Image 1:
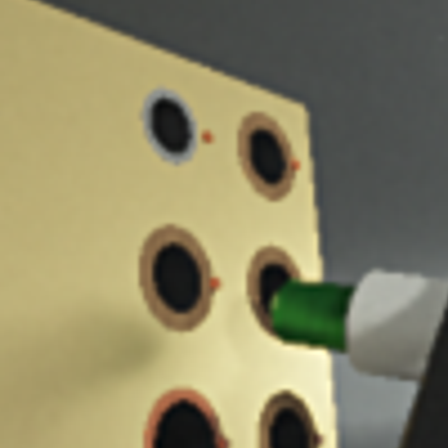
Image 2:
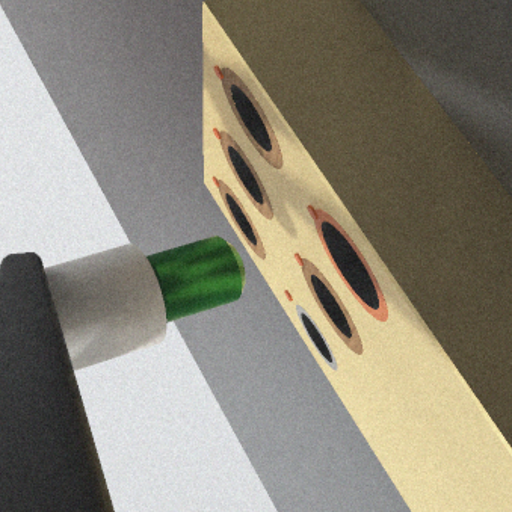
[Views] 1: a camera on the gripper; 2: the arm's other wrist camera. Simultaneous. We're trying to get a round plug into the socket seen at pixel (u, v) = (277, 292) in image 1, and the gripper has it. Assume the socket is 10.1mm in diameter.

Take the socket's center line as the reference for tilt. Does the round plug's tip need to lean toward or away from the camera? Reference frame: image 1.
It needs to lean away from the camera.
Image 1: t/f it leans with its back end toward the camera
false
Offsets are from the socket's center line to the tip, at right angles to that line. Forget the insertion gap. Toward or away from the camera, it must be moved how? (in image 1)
Away from the camera
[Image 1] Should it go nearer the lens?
No
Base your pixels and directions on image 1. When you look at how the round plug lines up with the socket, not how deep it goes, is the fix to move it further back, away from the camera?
Yes
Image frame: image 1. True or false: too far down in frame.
True
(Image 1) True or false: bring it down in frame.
False
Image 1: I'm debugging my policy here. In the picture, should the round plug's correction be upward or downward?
Upward
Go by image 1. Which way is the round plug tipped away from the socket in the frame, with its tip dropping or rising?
rising
